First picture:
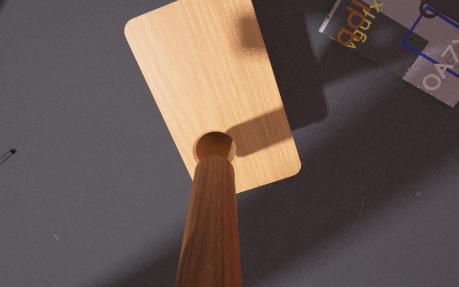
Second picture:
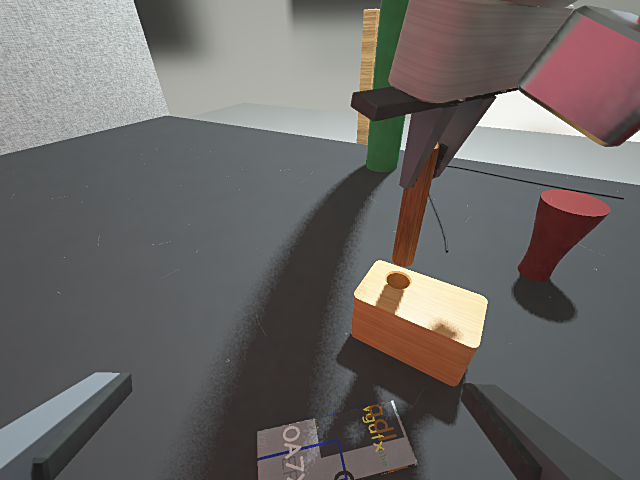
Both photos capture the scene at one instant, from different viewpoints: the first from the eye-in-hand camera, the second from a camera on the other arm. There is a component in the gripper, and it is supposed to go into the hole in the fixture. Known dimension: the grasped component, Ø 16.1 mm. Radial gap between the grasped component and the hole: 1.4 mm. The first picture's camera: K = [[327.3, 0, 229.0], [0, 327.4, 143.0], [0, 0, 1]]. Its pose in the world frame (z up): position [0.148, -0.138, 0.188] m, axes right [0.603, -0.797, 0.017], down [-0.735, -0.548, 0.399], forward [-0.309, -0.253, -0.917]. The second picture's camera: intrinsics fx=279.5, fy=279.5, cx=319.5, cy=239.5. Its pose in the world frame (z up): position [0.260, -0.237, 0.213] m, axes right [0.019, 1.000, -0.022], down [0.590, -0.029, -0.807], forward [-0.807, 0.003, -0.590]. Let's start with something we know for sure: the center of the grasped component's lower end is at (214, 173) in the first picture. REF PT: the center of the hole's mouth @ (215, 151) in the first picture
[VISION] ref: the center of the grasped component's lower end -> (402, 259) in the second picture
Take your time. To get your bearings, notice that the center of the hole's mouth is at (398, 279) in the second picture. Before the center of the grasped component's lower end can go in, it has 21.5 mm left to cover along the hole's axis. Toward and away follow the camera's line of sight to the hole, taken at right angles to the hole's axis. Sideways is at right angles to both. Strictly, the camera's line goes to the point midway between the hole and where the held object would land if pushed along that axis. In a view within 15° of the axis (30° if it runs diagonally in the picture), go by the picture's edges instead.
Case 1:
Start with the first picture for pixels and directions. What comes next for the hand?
It's lined up and straight, so push it straight in.
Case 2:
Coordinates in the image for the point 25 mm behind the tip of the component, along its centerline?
(212, 209)
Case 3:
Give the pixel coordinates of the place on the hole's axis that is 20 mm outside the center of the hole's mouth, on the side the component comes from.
(214, 172)
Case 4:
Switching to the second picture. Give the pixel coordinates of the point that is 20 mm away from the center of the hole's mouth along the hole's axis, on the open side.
(401, 261)
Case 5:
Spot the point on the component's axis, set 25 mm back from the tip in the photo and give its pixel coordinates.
(407, 233)
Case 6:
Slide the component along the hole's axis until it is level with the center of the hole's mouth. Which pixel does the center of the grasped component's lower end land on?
(398, 279)
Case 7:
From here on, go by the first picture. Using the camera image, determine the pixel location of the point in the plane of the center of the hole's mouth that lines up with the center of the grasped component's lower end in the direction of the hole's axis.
(215, 150)
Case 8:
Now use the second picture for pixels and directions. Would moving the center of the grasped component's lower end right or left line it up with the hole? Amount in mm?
0.2 mm left
